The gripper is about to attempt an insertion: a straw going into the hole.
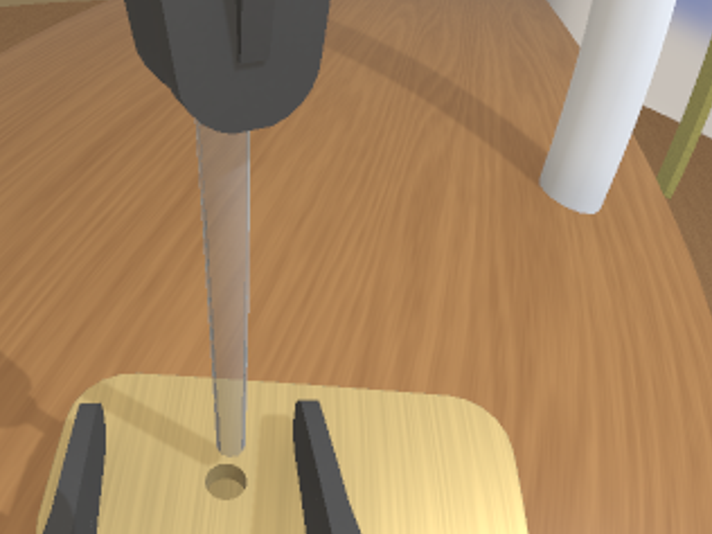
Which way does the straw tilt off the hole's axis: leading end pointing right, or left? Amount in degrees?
0.8° right

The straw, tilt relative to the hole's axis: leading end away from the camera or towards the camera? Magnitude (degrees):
3.7° away

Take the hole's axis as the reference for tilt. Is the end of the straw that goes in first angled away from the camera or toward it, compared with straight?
away

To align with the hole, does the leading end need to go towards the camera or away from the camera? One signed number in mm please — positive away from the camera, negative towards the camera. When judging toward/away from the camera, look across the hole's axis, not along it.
-3.4

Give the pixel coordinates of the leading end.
(230, 444)

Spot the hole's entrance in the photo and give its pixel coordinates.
(225, 481)

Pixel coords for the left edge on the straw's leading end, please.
(216, 444)

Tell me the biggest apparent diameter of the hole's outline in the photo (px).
42

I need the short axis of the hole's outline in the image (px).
36

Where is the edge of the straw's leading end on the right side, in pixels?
(245, 444)

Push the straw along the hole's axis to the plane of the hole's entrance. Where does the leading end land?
(230, 468)

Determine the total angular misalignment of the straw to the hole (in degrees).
3.8
